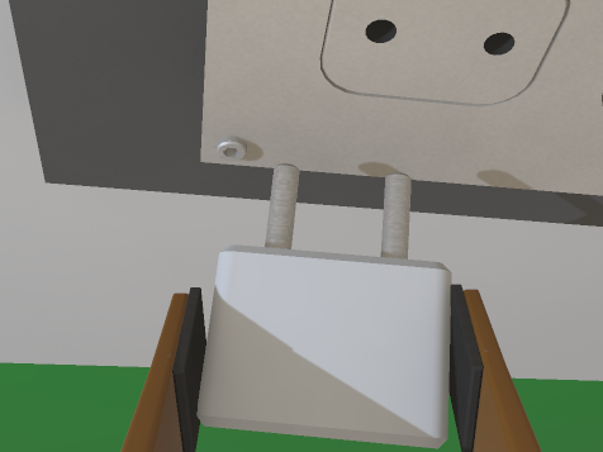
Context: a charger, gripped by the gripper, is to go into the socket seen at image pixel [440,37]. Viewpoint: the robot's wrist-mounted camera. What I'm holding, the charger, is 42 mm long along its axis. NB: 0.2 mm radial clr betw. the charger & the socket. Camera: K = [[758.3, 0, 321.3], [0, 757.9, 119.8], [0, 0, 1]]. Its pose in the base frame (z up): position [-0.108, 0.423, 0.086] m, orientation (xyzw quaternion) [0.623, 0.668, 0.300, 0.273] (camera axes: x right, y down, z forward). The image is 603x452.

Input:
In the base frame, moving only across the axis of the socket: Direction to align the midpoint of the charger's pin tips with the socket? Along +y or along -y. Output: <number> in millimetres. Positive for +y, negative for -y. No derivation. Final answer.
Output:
+13.4

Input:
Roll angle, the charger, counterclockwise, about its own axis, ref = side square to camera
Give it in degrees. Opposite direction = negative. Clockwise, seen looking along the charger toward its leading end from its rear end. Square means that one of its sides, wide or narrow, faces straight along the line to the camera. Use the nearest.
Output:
+1

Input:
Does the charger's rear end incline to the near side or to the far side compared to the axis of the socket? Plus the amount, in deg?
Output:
far side, 19°

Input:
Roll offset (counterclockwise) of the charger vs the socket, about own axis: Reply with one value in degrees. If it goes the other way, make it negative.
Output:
+8

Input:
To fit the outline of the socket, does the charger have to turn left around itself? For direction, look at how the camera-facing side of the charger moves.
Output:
no

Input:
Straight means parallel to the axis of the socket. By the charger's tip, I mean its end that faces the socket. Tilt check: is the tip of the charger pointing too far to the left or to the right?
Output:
right

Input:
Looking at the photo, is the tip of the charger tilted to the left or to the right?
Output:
To the right.

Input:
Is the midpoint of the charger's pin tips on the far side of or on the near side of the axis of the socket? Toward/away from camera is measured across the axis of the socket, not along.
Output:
far side

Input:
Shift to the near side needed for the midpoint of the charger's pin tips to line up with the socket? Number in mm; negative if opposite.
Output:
+20.1

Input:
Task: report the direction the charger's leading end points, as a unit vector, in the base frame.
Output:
[-0.34, 0.07, -0.94]

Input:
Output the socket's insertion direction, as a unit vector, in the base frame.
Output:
[0.00, 0.00, -1.00]

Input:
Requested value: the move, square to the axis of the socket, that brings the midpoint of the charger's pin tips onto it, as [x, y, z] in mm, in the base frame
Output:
[-23.4, 13.4, 0.0]

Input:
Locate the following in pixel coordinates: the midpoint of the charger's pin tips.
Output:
(342, 171)

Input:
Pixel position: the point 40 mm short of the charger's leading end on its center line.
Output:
(321, 423)

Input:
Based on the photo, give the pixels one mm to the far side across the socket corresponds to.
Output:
4.8

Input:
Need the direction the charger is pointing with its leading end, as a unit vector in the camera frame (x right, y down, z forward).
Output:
[0.09, -0.92, 0.38]

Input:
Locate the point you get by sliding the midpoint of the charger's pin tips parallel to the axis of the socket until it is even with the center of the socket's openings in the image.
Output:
(341, 132)

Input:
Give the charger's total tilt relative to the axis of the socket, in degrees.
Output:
20°
